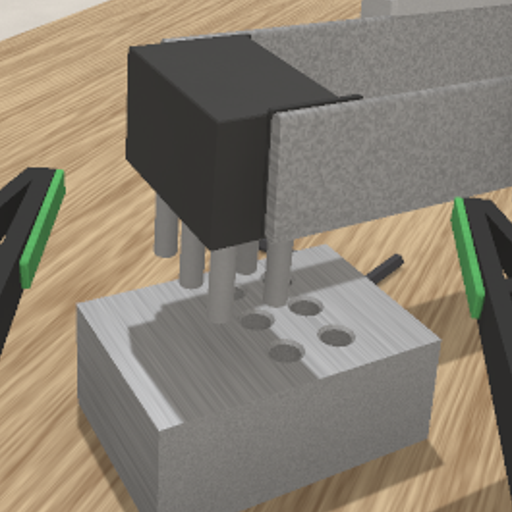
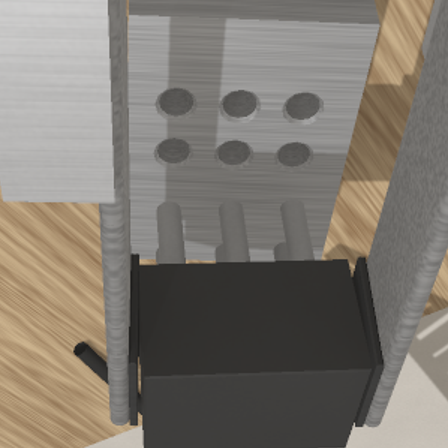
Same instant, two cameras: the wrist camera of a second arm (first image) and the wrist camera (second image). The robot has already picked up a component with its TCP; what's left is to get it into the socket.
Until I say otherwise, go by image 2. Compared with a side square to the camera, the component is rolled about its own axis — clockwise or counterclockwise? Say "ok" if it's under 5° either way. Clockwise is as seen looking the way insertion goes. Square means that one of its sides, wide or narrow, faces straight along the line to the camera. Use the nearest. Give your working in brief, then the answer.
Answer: Across its tip, its midline runs from (159, 232) to (296, 229)
Square to the camera, that would run from (160, 239) to (297, 221)
So it's rolled about 9° clockwise
Final answer: Clockwise
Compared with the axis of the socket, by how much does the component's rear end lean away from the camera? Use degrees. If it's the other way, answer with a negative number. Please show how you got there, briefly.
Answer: If it were straight, the component would be seen about 46° from end-on
It's seen about 47° from end-on
Its rear end leans 47 - 46 = 1° farther from the camera, so its tip points closer to the camera
Final answer: 1
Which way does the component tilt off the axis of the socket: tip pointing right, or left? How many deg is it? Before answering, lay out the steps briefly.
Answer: Tip at (228, 230)
30 mm back along its center line: (244, 352)
If it were straight, that would be at (235, 352)
The difference has a component of 8.6 px right
At about 5.58 px/mm, that's 8.6 / 5.58 = 1.5 mm
Its rear end leans asin(1.5 / 30) = 3° that way, so its tip points left
Final answer: Left, 3°
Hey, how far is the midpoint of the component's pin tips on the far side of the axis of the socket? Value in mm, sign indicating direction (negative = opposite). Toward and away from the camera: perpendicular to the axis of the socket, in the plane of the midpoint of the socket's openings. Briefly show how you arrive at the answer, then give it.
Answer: Image 2: tip at (228, 230), socket at (236, 131)
Image 1: tip at (218, 275), socket at (281, 312)
Let g be the gap along the axis, d the offset away from image 2's camera, and s the offset to the right in image 2
s ≈ -2.9 mm
In image 2 it looks 18.9 mm out along the axis: 0.65 g + 0.76 d + 0.01 s = 18.9
In image 1 it looks 6.3 mm out along the axis: 0.84 g - 0.35 d - 0.41 s = 6.3
Solving: g = 12.1 mm, d = 14.5 mm
Final answer: 14.5
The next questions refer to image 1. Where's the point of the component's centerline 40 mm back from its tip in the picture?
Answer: (231, 89)
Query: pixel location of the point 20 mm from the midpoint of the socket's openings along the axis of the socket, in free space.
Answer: (286, 227)
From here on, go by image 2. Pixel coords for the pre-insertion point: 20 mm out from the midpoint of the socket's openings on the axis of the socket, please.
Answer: (242, 205)
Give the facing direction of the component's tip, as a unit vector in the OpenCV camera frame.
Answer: [-0.07, -0.81, 0.59]
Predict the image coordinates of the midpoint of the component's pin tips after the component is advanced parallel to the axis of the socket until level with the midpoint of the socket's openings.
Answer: (226, 187)
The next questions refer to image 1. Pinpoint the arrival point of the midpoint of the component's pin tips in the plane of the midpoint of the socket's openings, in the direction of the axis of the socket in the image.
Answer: (216, 327)
